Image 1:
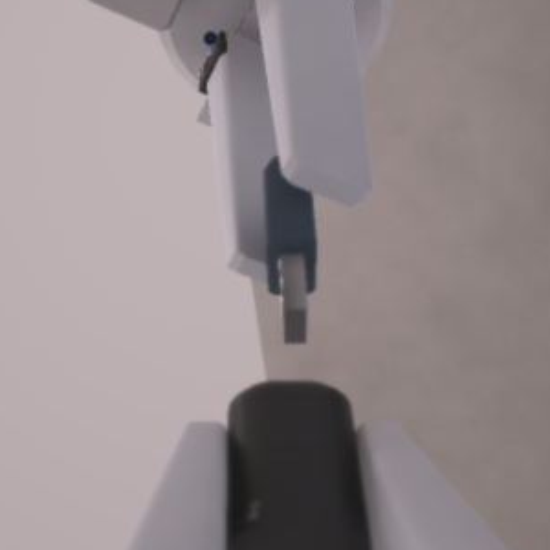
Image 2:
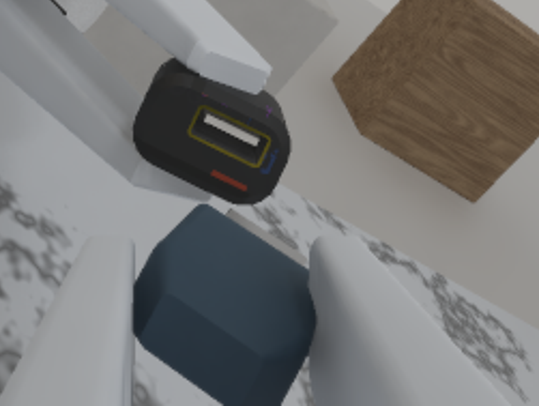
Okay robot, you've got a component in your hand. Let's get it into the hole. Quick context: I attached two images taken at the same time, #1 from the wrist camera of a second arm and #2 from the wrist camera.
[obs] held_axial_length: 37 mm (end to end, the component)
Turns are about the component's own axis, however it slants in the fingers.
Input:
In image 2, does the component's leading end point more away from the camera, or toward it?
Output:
Away
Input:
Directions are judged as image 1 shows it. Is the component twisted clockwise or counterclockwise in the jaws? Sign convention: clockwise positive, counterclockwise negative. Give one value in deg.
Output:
-29
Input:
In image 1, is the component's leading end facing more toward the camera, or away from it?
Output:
Toward
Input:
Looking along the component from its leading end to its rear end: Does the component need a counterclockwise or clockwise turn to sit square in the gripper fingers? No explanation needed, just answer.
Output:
Clockwise
